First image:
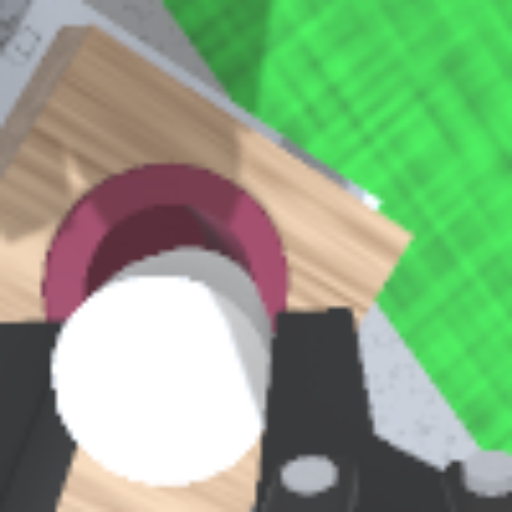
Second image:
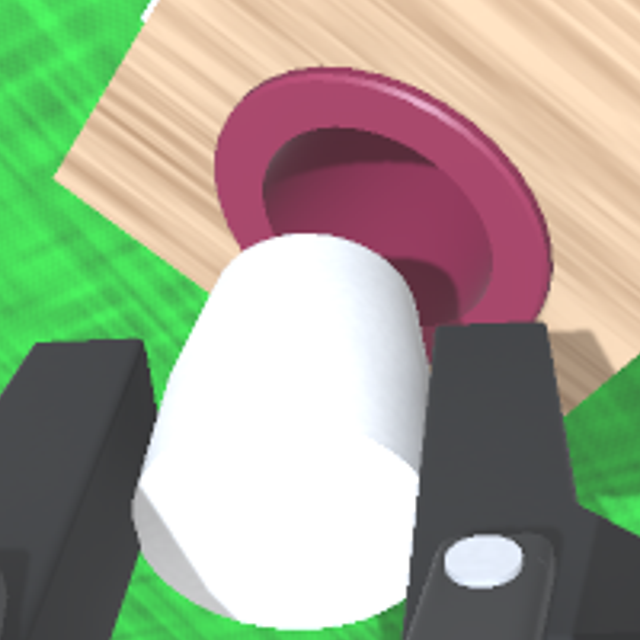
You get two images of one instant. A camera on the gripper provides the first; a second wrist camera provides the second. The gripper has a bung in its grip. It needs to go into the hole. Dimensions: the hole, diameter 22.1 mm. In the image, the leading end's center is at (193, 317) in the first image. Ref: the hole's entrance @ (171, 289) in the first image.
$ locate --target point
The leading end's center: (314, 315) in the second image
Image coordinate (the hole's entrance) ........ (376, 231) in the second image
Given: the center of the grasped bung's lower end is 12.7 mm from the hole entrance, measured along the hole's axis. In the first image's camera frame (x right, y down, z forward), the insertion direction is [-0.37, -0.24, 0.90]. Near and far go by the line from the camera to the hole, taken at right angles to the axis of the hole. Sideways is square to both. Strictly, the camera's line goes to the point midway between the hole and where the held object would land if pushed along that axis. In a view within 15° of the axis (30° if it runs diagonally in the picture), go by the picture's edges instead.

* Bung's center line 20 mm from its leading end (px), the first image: (169, 369)
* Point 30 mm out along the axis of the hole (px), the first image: (233, 338)
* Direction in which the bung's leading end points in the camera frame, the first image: [-0.01, -0.31, 0.95]
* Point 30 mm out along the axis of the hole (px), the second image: (216, 469)
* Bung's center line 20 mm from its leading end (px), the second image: (292, 485)
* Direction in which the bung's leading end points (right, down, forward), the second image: [-0.02, -0.68, 0.73]
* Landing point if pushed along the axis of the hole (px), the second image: (377, 222)
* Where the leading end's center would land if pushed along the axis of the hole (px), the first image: (169, 298)

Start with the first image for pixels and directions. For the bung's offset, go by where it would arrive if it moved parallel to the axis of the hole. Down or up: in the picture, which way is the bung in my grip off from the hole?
down

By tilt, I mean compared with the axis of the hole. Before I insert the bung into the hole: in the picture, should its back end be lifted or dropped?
Lifted

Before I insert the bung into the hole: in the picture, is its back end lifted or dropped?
Dropped

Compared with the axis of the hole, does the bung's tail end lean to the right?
No

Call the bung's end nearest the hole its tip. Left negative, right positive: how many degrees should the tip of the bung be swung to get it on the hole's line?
-21°

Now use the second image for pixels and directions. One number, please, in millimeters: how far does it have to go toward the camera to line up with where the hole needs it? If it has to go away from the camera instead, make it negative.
-1.1 mm

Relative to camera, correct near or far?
Far
